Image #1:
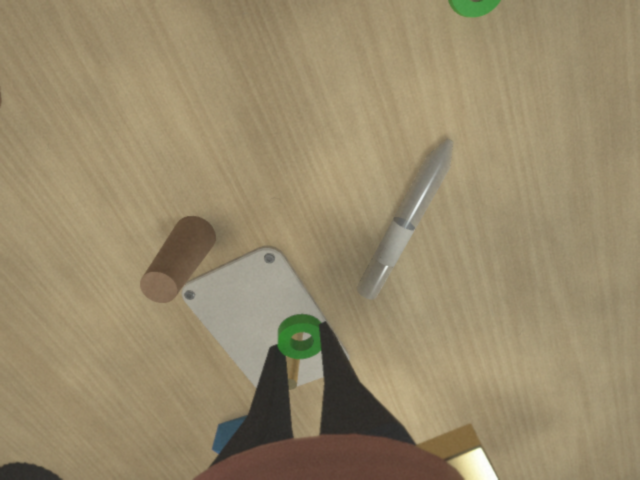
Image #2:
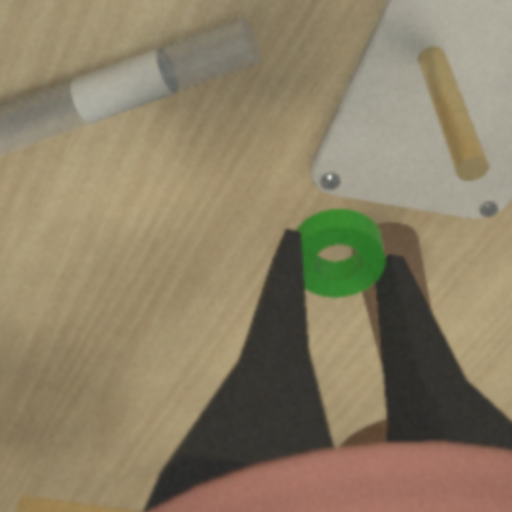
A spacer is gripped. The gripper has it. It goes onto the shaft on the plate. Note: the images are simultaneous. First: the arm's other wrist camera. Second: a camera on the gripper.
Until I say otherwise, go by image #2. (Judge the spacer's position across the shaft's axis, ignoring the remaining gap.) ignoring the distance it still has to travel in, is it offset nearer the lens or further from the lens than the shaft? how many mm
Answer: further from the lens, 9.0 mm
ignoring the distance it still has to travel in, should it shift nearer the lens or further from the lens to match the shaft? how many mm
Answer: nearer the lens, 9.0 mm
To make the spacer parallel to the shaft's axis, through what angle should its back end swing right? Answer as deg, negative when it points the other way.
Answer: 2.3
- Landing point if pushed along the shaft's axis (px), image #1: (301, 329)
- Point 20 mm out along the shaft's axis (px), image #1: (283, 425)
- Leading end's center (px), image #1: (300, 331)
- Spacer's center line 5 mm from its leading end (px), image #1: (301, 340)
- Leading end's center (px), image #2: (336, 243)
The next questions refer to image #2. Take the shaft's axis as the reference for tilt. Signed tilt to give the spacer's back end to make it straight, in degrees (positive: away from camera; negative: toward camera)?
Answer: +8.0°
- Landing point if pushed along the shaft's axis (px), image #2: (335, 237)
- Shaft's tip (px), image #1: (289, 384)
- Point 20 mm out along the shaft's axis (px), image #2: (503, 252)
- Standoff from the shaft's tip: 1.4 mm
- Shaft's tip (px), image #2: (472, 168)
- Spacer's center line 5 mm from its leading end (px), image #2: (338, 261)
